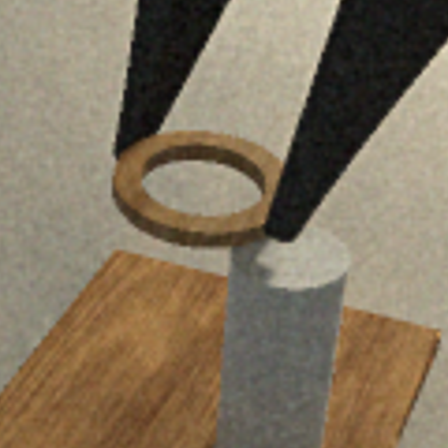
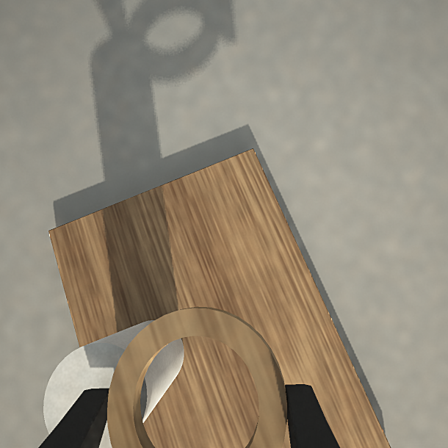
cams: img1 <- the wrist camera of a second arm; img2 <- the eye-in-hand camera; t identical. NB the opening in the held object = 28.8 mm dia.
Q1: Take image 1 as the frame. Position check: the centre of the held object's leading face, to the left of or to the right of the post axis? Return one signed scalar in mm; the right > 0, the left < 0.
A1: -21
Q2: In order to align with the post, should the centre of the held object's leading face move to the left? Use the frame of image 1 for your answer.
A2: No
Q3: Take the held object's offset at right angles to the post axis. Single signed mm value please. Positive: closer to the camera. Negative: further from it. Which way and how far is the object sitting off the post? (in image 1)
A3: -16
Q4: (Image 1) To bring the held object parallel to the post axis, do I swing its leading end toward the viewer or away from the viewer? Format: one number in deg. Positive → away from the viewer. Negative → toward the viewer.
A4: -2.9
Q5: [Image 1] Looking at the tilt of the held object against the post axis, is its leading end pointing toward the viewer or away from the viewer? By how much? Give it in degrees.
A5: 2.9° away
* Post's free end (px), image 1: (289, 254)
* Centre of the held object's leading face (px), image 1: (200, 195)
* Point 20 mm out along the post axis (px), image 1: (298, 177)
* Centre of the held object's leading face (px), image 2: (199, 399)
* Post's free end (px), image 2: (95, 399)
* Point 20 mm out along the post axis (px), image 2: (57, 429)
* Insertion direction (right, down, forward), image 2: [0.02, 0.29, 0.96]
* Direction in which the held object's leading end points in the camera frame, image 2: [0.11, 0.28, 0.95]
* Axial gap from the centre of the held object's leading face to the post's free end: 4 mm
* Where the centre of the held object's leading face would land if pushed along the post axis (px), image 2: (201, 394)
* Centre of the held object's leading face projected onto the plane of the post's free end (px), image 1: (199, 210)
